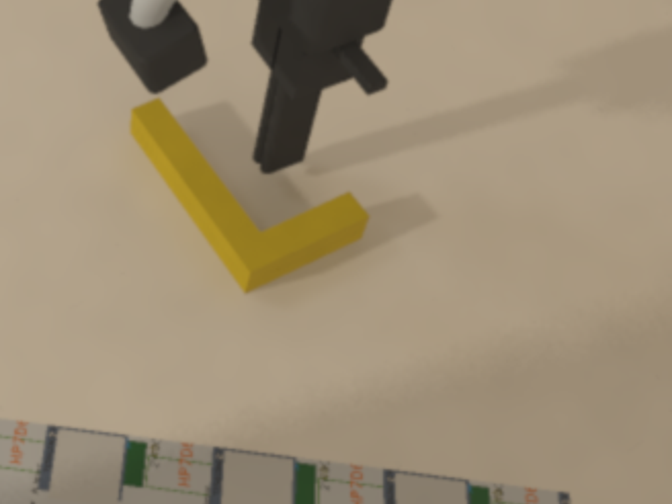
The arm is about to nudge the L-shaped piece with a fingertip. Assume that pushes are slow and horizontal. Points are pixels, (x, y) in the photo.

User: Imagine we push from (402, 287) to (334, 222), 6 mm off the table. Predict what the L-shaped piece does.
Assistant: It slides, and turns counterclockwise by about 10° (seen from above).
